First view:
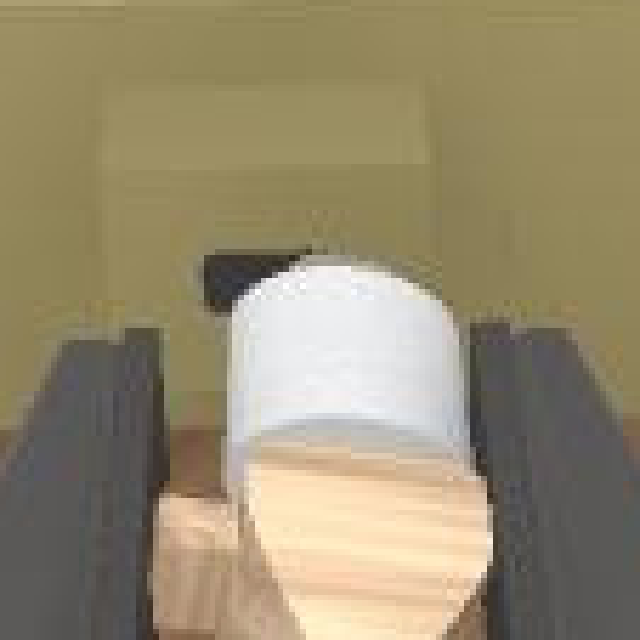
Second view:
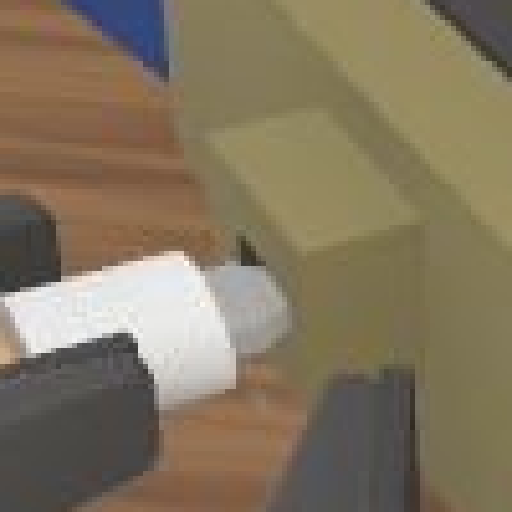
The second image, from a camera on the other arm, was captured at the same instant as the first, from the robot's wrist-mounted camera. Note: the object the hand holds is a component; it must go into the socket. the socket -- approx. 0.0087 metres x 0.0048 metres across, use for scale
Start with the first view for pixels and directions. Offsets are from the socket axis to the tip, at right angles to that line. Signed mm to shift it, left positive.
5 mm

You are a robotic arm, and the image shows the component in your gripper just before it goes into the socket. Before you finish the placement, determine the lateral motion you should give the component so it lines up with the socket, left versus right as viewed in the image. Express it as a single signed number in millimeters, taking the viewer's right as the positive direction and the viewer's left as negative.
-5 mm

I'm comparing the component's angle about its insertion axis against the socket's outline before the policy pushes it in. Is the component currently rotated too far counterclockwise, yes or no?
No.

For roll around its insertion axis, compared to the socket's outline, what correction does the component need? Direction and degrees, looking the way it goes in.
Counterclockwise 10°

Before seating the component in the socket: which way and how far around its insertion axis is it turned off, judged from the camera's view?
clockwise 10°

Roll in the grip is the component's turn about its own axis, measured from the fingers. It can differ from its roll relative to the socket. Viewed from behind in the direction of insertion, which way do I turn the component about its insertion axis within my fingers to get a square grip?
Anticlockwise

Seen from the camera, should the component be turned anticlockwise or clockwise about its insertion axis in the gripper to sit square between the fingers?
Anticlockwise
